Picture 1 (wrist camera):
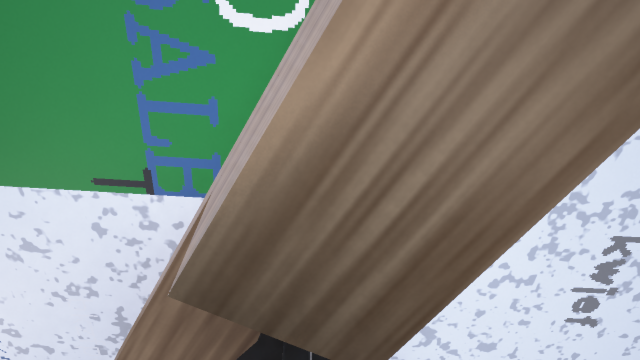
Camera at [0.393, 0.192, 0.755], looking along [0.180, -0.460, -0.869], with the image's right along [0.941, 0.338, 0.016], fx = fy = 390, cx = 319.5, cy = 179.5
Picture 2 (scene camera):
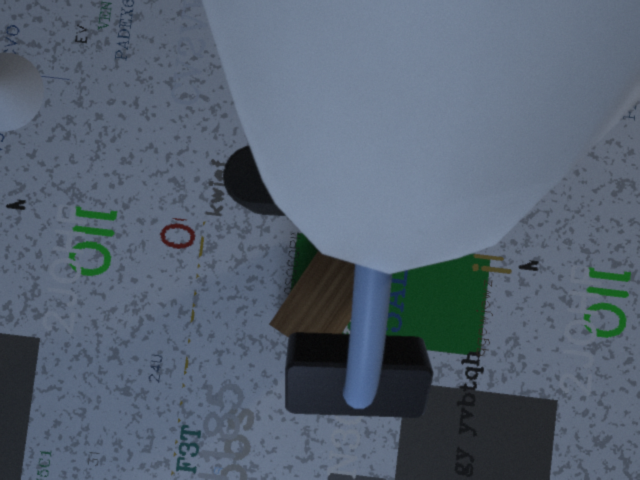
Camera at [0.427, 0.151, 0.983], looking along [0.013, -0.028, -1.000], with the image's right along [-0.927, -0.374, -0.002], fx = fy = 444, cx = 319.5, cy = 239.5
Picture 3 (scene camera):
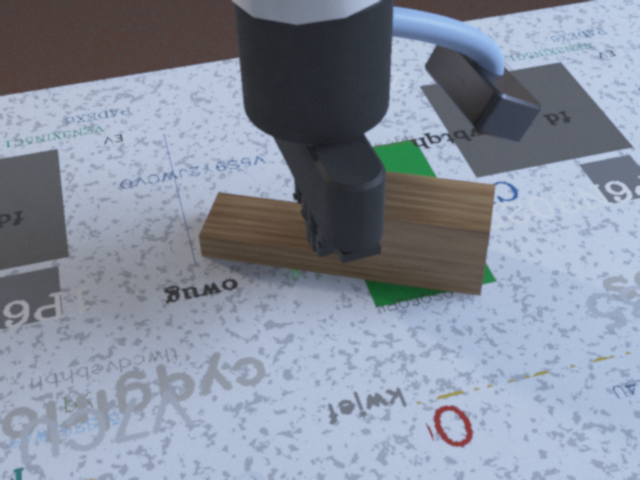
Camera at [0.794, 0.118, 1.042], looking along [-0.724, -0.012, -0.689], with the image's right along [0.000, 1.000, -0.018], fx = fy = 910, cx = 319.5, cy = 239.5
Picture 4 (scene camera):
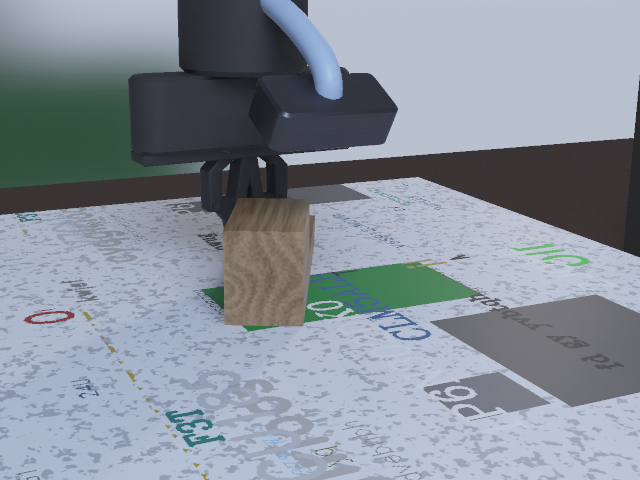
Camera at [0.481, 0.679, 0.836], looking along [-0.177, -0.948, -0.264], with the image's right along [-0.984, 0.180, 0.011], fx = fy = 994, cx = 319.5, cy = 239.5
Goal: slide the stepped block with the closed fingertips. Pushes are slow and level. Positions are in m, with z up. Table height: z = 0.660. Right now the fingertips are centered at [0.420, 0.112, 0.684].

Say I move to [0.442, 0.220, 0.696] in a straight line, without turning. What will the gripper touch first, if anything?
The stepped block
